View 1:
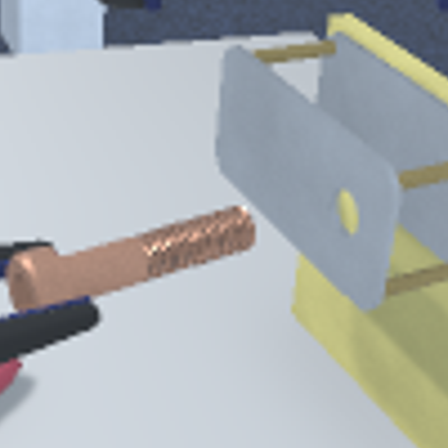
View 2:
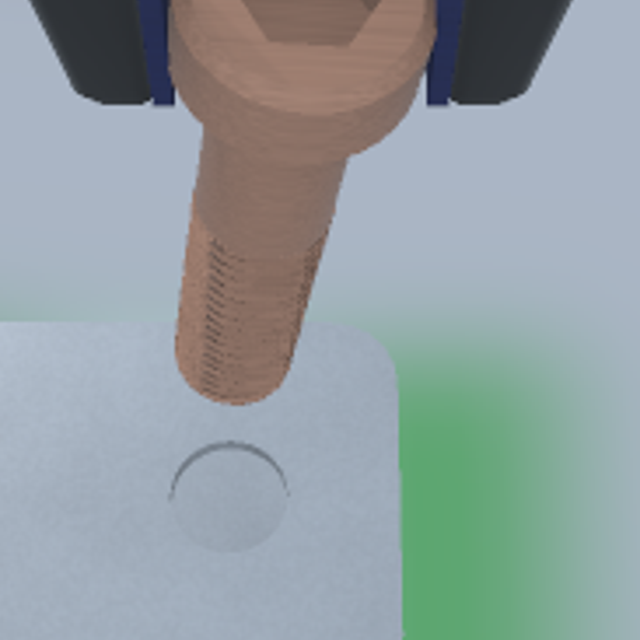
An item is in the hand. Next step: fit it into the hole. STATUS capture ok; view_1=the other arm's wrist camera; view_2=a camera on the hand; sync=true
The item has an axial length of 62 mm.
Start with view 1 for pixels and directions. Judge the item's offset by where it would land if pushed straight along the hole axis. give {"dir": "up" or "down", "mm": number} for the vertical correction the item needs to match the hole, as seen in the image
{"dir": "down", "mm": 2.2}
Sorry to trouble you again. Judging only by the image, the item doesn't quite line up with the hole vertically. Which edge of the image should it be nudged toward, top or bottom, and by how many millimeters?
Bottom, 2.2 mm
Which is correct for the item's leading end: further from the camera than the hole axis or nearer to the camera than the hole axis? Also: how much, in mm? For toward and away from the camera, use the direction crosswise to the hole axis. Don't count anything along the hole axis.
3.5 mm nearer
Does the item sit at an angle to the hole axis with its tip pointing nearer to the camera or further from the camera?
Further
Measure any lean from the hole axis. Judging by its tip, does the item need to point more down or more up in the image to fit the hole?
down
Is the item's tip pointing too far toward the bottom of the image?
No
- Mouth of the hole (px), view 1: [343, 212]
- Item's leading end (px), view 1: [243, 227]
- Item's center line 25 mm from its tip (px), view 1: [161, 252]
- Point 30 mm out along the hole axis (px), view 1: [249, 234]
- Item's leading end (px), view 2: [232, 352]
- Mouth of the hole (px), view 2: [229, 496]
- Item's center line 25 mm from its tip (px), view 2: [256, 236]
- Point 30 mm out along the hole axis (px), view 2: [218, 399]
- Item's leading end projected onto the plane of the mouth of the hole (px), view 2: [242, 464]
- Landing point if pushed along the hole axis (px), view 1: [348, 203]
